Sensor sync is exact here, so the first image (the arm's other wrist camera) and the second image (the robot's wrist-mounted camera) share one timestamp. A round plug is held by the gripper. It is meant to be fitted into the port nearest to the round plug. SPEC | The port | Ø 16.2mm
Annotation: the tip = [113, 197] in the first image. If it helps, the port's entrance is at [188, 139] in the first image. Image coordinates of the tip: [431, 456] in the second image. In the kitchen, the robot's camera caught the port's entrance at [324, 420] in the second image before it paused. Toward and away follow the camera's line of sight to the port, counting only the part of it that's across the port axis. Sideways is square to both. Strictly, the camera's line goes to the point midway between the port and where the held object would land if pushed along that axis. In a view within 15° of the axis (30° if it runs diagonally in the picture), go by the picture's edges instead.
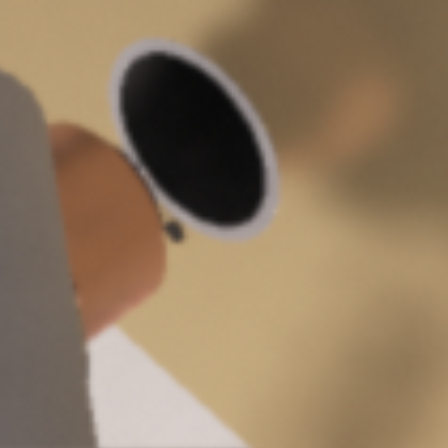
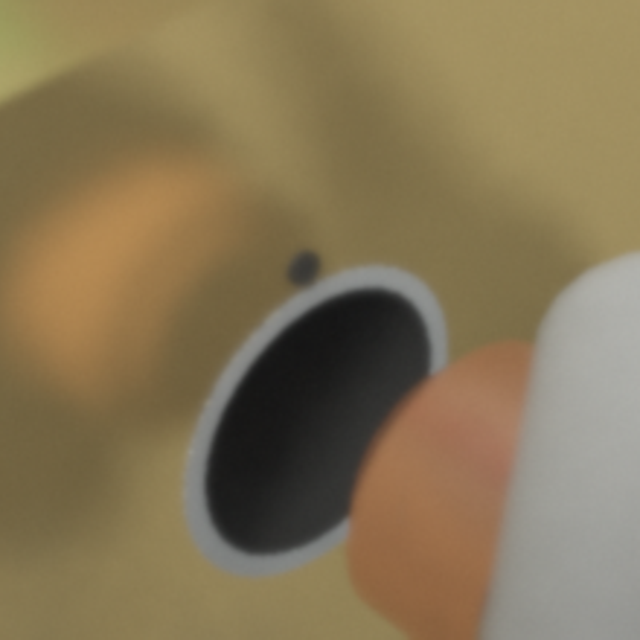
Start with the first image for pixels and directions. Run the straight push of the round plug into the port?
Not yet. Shift the round plug 0.5 mm up in the image and 1.9 mm closer to the camera. Then push it straight in.

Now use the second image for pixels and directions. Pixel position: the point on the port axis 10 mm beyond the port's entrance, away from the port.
[444, 499]

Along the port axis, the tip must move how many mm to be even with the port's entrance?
8.6 mm

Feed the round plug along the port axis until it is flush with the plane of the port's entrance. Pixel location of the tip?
[328, 389]

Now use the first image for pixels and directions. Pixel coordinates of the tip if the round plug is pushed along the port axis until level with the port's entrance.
[181, 151]
